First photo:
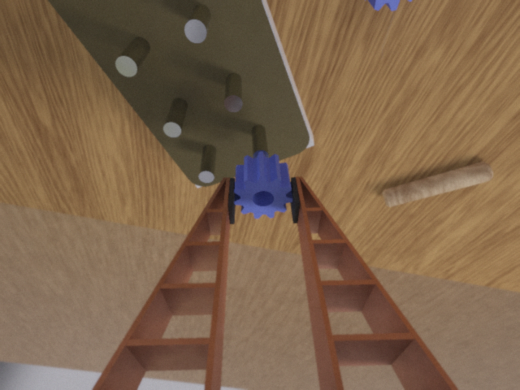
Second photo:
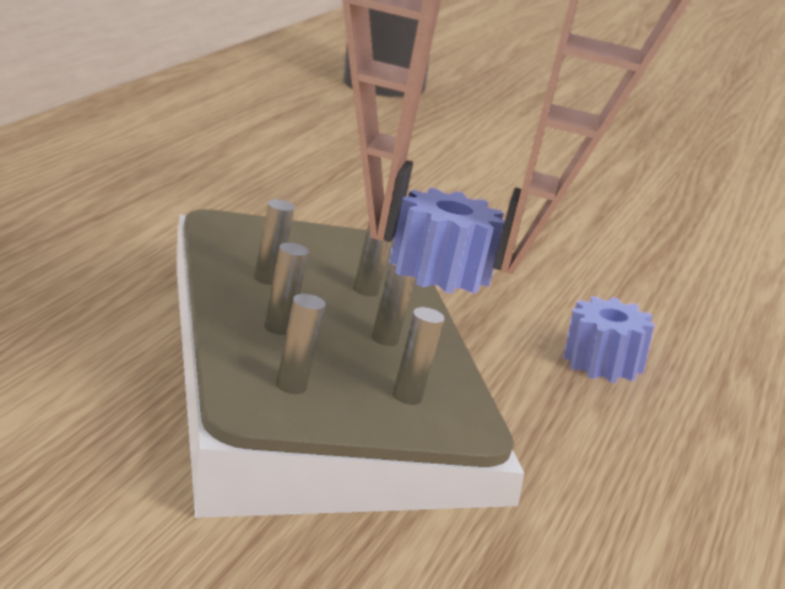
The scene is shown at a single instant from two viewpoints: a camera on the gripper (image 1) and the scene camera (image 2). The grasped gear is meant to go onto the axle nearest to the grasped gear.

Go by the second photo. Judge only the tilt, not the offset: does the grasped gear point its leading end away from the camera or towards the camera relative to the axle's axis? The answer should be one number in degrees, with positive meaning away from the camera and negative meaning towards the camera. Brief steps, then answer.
Leading end at (440, 270)
10 mm back along its center line: (448, 236)
If it were straight, that would be at (449, 236)
The difference has a component of 0.0 px away from the camera
At about 1.34 px/mm, that's 0.0 / 1.34 = 0.0 mm
Its tail end leans asin(0.0 / 10) = 0° that way
=> 0

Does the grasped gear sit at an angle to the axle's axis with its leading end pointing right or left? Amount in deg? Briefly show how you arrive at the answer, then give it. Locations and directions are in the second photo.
Leading end at (440, 270)
10 mm back along its center line: (448, 236)
If it were straight, that would be at (449, 236)
The difference has a component of 1.1 px left
At about 3.81 px/mm, that's 1.1 / 3.81 = 0.3 mm
Its tail end leans asin(0.3 / 10) = 2° that way, so its leading end points right
=> 2° right

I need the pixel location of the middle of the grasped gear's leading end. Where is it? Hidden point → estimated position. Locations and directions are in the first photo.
(262, 174)

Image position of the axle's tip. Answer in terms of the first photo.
(260, 156)

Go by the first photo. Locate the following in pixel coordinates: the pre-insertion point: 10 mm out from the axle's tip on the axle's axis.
(261, 168)

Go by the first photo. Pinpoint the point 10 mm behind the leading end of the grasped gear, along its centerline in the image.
(262, 187)

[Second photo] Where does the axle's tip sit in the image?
(429, 314)

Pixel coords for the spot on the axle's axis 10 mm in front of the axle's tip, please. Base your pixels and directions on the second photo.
(437, 282)

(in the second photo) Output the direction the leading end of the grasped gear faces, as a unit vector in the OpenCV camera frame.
[-0.19, 0.89, 0.40]

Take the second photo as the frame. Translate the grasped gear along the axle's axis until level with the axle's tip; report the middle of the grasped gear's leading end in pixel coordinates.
(428, 315)

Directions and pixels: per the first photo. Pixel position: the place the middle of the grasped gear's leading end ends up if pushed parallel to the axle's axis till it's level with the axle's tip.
(260, 157)

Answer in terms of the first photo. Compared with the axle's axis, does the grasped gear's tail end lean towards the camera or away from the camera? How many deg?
0°
